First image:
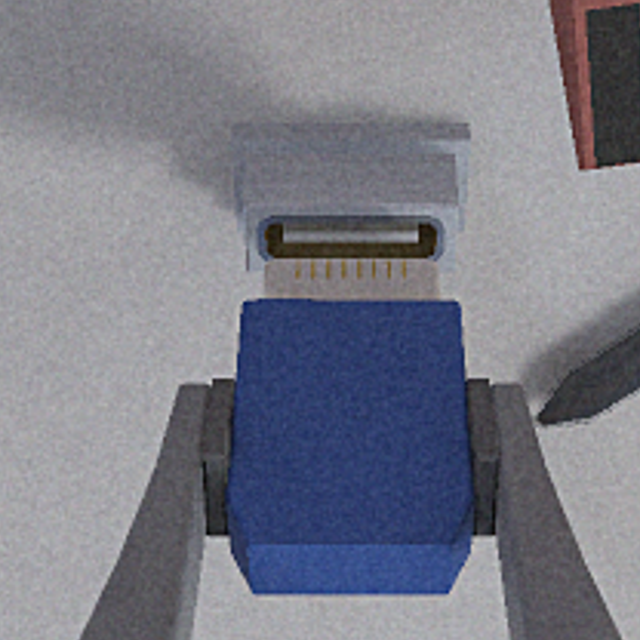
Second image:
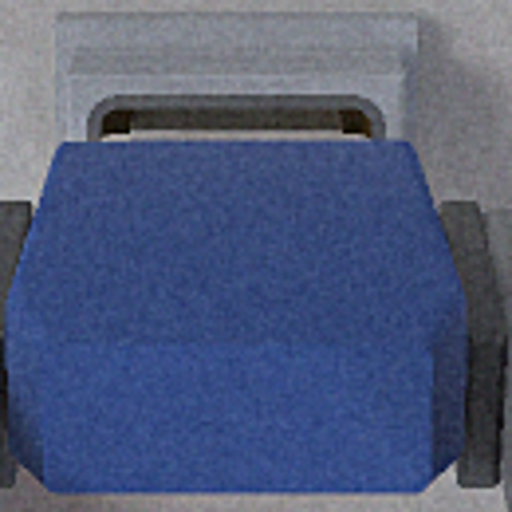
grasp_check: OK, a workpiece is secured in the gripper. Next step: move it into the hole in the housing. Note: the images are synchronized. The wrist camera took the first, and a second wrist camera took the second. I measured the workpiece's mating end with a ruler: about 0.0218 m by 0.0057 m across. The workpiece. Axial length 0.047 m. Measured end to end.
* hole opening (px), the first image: (350, 240)
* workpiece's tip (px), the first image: (351, 275)
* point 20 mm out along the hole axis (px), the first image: (350, 345)
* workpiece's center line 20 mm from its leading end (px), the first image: (350, 386)
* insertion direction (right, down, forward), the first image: [0.00, -0.71, 0.71]
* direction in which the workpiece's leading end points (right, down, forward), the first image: [0.00, -0.71, 0.71]
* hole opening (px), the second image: (236, 143)
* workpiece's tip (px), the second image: (235, 168)
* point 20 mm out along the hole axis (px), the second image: (236, 220)
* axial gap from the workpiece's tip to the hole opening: 7 mm
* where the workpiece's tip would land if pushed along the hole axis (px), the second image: (235, 144)
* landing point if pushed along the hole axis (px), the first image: (351, 240)
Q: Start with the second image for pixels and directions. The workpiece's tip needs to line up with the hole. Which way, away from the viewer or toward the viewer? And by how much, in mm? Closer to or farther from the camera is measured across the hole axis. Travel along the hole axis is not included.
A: 0 mm
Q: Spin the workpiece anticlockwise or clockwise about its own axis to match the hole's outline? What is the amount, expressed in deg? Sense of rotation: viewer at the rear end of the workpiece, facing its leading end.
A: 0 deg
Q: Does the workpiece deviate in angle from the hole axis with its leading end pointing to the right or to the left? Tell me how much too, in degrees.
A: 0 deg
